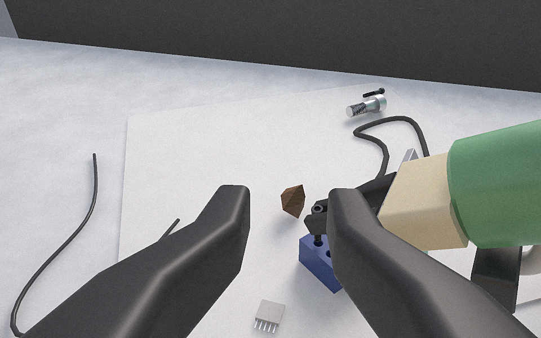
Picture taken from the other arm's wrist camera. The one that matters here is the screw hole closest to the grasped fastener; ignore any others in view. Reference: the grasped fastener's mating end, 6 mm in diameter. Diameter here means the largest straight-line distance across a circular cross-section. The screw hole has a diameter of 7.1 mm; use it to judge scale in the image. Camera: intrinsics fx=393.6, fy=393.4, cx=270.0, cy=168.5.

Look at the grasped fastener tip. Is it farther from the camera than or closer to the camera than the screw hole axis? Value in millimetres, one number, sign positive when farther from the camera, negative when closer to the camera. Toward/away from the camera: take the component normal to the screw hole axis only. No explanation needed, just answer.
-1.2
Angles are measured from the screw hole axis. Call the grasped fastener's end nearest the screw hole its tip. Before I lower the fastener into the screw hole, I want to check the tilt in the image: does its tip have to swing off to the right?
No
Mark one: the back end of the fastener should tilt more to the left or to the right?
right
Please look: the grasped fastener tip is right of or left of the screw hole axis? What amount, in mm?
Left, 0.5 mm
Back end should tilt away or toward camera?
away
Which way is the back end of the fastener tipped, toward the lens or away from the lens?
Toward the lens
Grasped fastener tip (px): (317, 239)
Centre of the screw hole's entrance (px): (318, 242)
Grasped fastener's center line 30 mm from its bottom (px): (317, 215)
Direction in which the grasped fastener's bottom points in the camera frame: [0.09, 0.73, 0.68]
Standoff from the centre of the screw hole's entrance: 5.4 mm
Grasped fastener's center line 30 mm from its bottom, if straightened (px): (319, 211)
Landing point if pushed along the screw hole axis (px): (317, 243)
